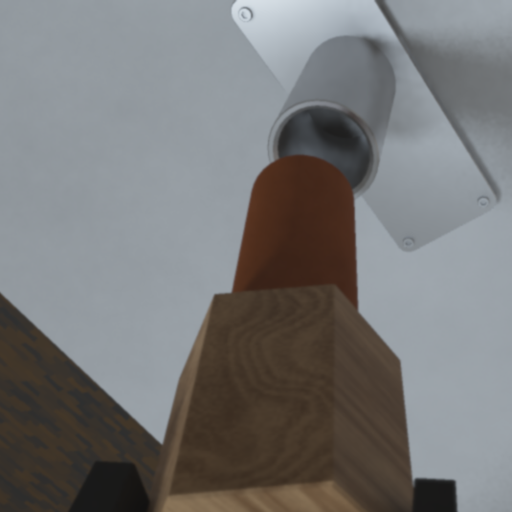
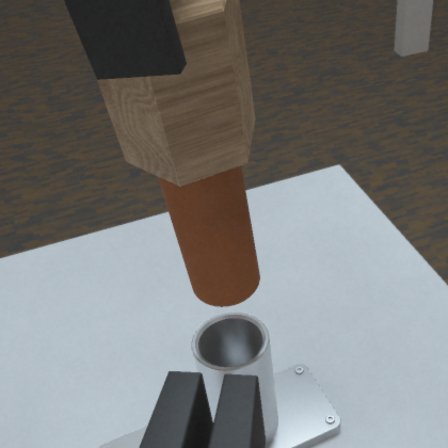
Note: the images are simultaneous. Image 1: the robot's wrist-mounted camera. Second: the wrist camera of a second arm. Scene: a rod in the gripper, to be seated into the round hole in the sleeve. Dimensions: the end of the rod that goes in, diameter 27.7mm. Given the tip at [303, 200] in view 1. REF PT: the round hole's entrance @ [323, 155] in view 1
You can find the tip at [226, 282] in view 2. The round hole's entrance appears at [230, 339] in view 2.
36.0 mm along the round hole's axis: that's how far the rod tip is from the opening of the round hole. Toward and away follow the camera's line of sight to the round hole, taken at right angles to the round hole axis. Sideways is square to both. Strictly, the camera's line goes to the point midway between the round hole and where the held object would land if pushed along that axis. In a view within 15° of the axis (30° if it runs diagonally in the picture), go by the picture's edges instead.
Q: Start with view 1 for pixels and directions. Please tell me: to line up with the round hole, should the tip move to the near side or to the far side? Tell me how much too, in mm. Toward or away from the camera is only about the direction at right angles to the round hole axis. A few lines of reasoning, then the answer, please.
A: View 1: tip at [303, 200], round hole at [323, 155]
View 2: tip at [226, 282], round hole at [230, 339]
Let g be the gap along the axis, d the offset away from view 1's camera, and s the offset to the right in view 1
s ≈ -0.8 mm
In view 1 it looks 13.0 mm out along the axis: 0.43 g + 0.9 d = 13.0
In view 2 it looks 23.2 mm out along the axis: 0.67 g + 0.5 d - 0.55 s = 23.2
Solving: g = 36.0 mm, d = -2.8 mm
=> 2.8 mm to the far side
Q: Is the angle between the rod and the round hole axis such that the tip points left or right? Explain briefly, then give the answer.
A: Tip at [303, 200]
50 mm back along its center line: [295, 304]
If it were straight, that would be at [263, 303]
The difference has a component of 29.3 px right
At about 4.63 px/mm, that's 29.3 / 4.63 = 6.3 mm
Its tail end leans asin(6.3 / 50) = 7° that way, so its tip points left
=> left
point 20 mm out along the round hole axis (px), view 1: [312, 184]
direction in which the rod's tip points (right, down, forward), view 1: [-0.08, -0.63, 0.78]
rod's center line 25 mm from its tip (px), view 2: [216, 241]
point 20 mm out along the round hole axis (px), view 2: [224, 308]
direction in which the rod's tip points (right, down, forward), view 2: [0.02, 0.62, 0.79]
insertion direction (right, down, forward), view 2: [0.01, 0.72, 0.70]
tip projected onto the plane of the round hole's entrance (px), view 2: [236, 340]
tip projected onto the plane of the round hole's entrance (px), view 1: [323, 147]
